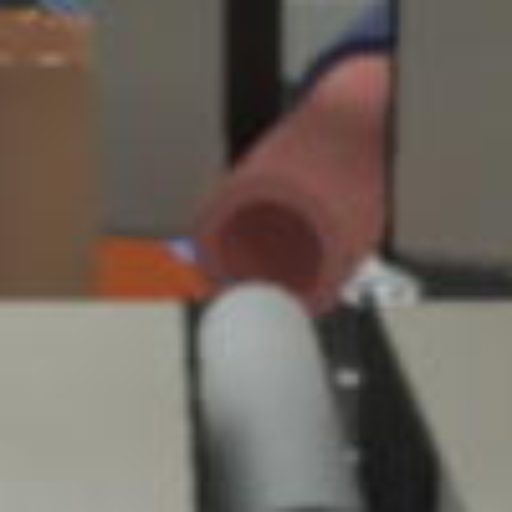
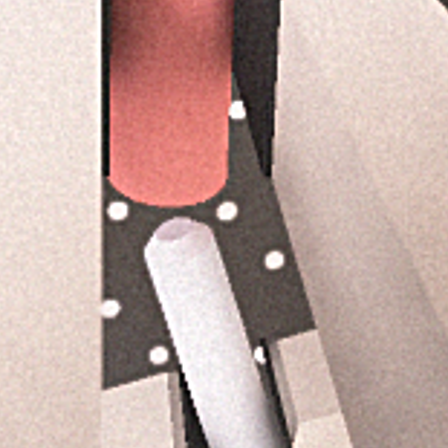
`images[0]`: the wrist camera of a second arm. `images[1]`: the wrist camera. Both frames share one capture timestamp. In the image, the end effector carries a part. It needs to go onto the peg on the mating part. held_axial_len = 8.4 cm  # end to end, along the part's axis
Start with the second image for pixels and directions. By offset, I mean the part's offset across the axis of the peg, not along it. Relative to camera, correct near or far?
Far

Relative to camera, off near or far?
Near

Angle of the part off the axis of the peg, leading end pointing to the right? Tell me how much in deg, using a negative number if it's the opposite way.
-18

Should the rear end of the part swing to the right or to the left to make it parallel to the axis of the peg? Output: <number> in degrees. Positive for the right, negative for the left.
-18

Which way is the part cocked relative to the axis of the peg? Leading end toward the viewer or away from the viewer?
away
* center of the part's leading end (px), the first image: [269, 253]
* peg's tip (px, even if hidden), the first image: [254, 332]
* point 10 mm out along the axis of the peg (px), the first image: [248, 298]
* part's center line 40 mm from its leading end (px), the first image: [365, 135]
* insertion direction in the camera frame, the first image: [0.00, 0.25, -0.97]
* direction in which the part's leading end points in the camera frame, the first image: [-0.31, 0.31, -0.90]
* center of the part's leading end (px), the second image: [166, 174]
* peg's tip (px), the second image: [174, 229]
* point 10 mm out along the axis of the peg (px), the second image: [150, 157]
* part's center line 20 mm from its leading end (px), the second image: [170, 17]
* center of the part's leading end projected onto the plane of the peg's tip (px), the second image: [189, 243]
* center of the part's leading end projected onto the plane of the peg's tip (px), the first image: [276, 282]
